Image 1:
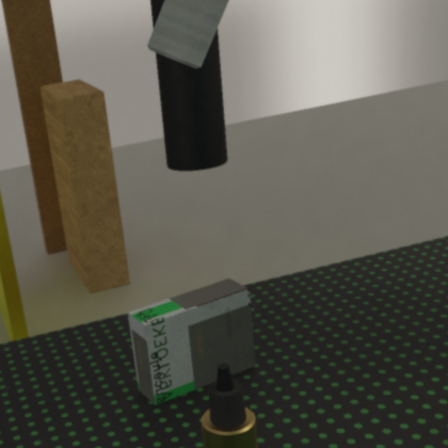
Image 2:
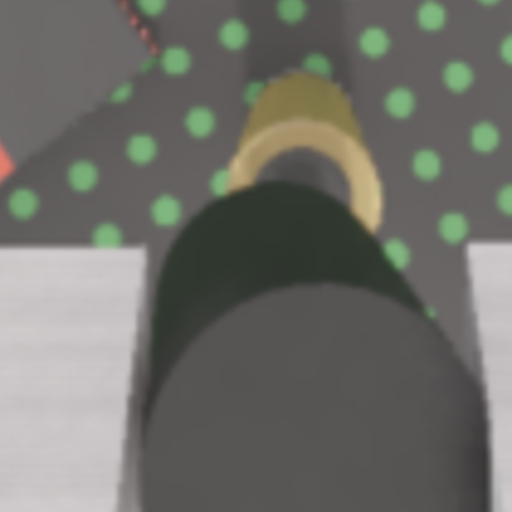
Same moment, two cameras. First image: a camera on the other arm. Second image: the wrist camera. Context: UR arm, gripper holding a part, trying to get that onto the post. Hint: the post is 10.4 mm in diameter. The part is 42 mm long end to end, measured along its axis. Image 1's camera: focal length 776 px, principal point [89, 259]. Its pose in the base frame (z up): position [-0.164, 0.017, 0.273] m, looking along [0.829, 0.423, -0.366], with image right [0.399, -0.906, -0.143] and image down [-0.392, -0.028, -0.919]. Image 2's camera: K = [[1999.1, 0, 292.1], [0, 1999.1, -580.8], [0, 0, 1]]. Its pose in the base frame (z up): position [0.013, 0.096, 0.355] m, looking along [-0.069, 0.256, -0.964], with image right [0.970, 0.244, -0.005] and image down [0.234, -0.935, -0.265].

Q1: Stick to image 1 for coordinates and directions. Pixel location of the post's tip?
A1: [223, 366]
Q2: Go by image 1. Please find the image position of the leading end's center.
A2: [197, 164]
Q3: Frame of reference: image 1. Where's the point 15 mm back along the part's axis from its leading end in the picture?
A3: [191, 103]
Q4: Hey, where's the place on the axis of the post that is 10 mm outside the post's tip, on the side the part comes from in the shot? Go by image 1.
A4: [220, 334]
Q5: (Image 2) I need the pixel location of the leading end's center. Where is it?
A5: [275, 309]
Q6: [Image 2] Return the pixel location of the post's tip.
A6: [301, 223]
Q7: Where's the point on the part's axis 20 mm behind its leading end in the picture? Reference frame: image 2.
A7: [292, 373]
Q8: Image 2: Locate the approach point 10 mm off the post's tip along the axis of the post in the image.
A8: [301, 237]
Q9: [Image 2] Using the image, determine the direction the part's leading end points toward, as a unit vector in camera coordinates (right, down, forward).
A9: [-0.05, 0.26, 0.96]
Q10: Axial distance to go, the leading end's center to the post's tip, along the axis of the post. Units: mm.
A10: 59 mm
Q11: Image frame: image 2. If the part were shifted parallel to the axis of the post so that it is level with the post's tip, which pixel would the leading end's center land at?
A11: [283, 202]
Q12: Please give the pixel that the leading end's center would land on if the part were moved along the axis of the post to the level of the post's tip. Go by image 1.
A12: [216, 369]
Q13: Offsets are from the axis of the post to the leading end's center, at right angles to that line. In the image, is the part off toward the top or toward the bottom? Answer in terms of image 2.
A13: Top
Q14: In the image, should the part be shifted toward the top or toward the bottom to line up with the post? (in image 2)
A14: Toward the bottom
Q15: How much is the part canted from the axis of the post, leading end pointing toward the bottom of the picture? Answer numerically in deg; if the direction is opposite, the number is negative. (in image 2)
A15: -0.2
